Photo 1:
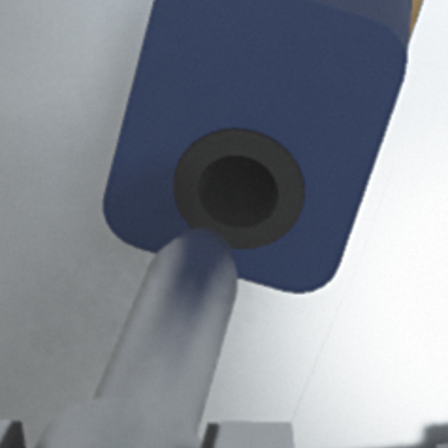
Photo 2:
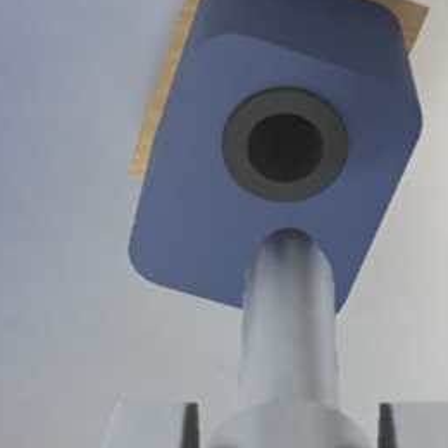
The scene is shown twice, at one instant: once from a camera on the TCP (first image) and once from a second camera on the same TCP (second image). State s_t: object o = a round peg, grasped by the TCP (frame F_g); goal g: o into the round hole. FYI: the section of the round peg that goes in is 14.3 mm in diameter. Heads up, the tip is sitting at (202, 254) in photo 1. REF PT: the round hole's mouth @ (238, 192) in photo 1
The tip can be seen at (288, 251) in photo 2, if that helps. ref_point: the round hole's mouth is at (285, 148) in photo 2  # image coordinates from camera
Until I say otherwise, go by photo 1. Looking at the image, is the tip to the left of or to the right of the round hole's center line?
left
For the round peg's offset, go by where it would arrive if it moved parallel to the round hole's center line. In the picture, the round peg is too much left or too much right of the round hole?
Too much left
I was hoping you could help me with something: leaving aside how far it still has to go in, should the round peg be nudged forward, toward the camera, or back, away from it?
back
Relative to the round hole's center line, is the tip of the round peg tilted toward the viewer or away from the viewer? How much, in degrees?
0°
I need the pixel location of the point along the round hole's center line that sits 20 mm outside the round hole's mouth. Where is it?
(220, 245)
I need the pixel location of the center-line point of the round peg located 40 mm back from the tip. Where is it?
(147, 407)
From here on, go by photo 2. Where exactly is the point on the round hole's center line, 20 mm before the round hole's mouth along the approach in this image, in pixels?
(284, 199)
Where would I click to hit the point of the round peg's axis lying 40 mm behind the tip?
(288, 402)
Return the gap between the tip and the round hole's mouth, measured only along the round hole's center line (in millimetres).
31 mm
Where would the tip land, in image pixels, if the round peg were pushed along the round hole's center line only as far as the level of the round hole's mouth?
(288, 167)
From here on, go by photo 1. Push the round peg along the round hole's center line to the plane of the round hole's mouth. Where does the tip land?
(232, 171)
